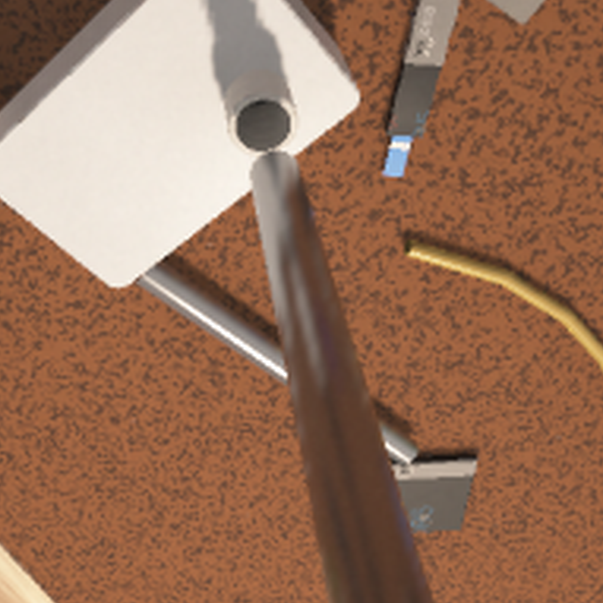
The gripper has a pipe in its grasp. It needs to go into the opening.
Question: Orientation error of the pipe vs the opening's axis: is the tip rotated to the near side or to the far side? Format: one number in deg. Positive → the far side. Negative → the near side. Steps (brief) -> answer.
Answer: Tip at [274, 173]
50 mm back along its center line: [314, 334]
If it were straight, that would be at [310, 345]
The difference has a component of 9.4 px to the near side
At about 5.35 px/mm, that's 9.4 / 5.35 = 1.8 mm
Its rear end leans asin(1.8 / 50) = 2° that way, so its tip points to the far side
So: 2
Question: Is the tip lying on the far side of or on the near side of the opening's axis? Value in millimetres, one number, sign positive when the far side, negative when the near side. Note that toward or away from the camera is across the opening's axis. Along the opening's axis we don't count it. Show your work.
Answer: Tip at [274, 173], opening at [263, 126]
Gap along the axis ≈ 10.7 mm
Pushed straight in, it lands at [269, 148]
Its miss has a component of 23.1 px to the far side
Scale that way ≈ 4.49 px/mm
Offset = 23.1 / 4.49 = 5.1 mm
So: 5.1
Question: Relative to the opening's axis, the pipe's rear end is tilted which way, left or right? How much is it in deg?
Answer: Right, 1 degree
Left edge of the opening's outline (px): [235, 132]
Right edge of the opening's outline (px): [290, 119]
